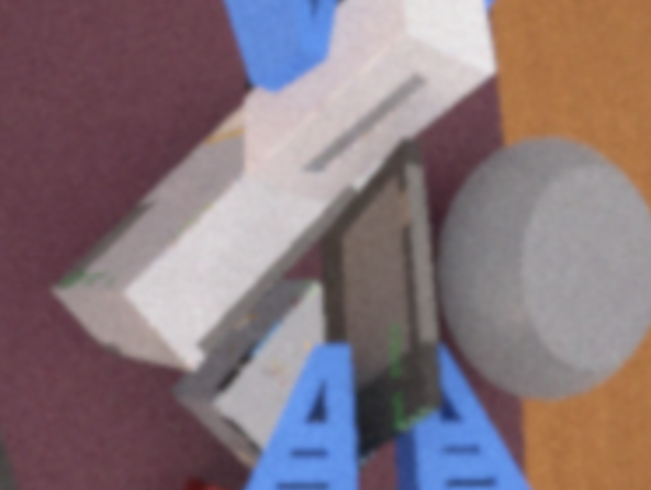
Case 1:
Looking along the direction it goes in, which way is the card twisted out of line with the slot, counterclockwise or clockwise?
It's twisted 12° counterclockwise out of line.

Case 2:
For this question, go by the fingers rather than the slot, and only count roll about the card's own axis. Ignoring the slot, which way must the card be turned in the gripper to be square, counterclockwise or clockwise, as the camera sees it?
It must be turned counterclockwise in the gripper.

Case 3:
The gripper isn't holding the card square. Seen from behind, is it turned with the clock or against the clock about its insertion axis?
It's turned with the clock.
